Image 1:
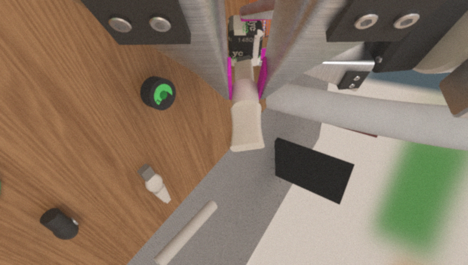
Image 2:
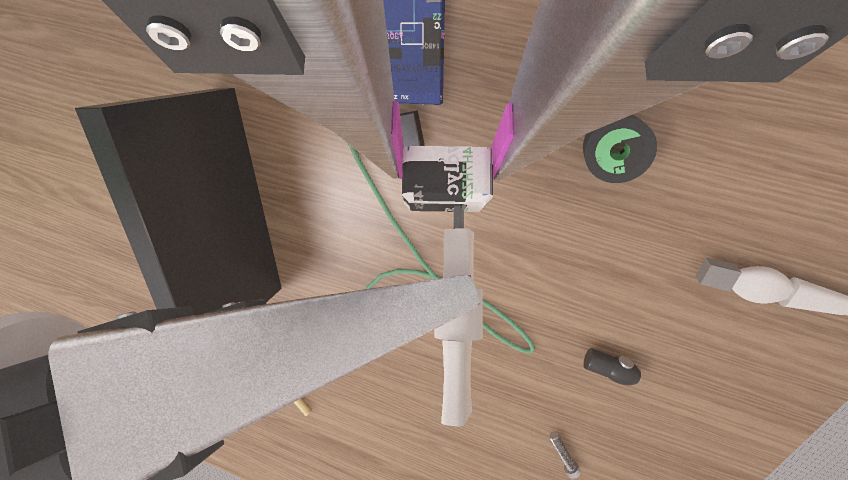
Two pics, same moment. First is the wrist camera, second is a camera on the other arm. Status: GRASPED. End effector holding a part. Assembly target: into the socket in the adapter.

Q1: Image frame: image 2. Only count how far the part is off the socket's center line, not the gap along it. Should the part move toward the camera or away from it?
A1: toward

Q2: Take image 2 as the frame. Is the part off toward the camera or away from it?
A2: away

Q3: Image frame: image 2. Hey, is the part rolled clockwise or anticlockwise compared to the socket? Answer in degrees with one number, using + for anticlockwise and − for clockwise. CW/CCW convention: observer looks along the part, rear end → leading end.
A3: 16

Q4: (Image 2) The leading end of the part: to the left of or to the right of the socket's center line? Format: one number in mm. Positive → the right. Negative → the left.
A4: -0.9

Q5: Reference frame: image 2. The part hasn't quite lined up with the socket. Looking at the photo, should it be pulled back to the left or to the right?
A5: It should be pulled back to the right.
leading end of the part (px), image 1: (243, 57)
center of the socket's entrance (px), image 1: (245, 58)
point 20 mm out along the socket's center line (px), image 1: (246, 81)
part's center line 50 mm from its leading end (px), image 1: (246, 124)
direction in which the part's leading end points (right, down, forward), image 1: [-0.01, -0.86, 0.50]
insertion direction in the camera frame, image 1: [-0.01, -0.86, 0.50]
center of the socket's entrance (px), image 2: (462, 207)
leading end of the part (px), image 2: (459, 208)
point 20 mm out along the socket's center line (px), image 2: (461, 271)
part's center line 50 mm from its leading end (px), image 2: (457, 371)
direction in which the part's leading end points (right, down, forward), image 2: [0.02, -0.99, 0.11]
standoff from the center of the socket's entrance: 0.1 mm
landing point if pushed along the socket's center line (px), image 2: (459, 207)
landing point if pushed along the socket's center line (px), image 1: (243, 57)
